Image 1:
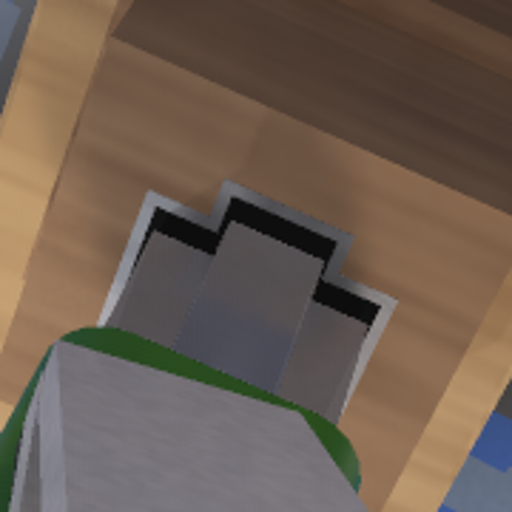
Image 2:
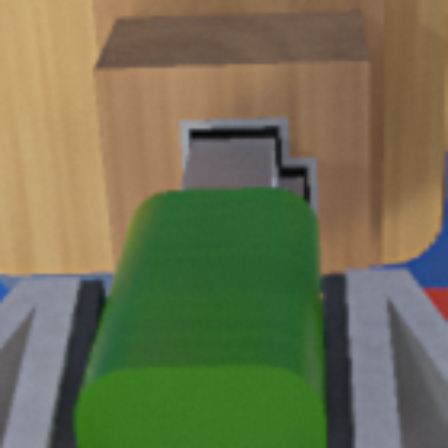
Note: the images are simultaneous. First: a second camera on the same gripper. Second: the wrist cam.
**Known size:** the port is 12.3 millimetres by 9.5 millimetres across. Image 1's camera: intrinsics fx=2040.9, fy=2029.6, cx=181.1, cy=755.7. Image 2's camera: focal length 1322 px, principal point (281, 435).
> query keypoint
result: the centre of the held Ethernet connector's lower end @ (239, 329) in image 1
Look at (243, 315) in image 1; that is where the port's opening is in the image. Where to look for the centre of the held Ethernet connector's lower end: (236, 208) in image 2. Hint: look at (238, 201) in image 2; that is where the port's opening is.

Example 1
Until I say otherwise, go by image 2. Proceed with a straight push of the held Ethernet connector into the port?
Yes. It's lined up and straight, so guide it straight in.
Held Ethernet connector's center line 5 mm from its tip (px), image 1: (219, 376)
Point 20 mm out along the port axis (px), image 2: (227, 308)
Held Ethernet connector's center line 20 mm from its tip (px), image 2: (224, 318)
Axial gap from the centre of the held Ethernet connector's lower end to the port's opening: 1 mm
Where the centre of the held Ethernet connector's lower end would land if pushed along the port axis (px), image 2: (237, 202)
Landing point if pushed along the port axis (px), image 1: (244, 316)
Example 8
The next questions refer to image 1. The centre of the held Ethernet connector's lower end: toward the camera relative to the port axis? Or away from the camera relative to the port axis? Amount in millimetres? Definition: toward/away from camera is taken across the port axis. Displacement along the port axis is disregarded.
0 mm
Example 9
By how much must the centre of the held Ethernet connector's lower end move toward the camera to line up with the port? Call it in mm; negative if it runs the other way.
0
